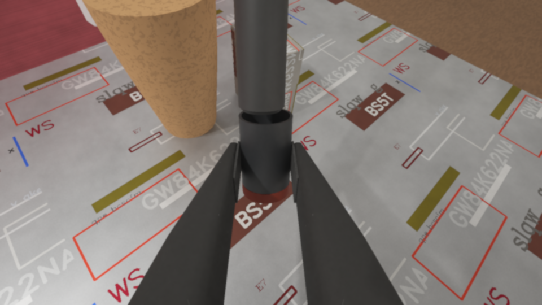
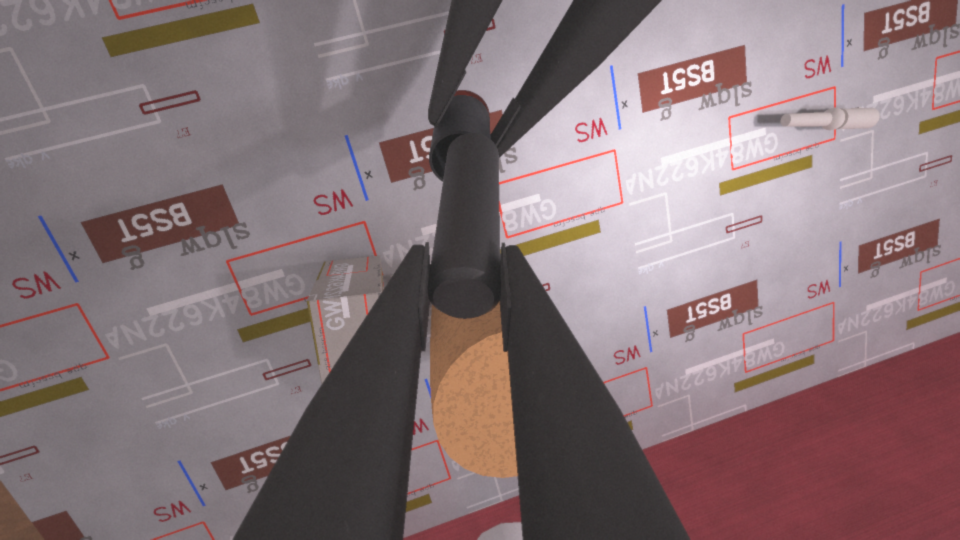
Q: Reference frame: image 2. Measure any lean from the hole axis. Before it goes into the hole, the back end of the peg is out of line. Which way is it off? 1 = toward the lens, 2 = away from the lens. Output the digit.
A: 2

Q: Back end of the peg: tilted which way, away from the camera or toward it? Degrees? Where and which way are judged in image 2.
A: Away from the camera, 2°

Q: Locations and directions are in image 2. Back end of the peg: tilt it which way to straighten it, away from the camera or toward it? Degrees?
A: Toward the camera, 2°

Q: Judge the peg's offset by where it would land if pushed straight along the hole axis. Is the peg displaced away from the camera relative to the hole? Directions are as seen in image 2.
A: No

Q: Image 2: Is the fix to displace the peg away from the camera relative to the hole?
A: Yes

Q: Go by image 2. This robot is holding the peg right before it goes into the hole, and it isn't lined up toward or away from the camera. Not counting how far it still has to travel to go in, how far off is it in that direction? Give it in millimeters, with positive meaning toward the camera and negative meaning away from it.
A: +6.0 mm

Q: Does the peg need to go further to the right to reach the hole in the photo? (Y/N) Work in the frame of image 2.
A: N

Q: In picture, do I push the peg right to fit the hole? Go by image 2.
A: No

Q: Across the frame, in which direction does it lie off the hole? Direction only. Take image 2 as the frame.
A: right
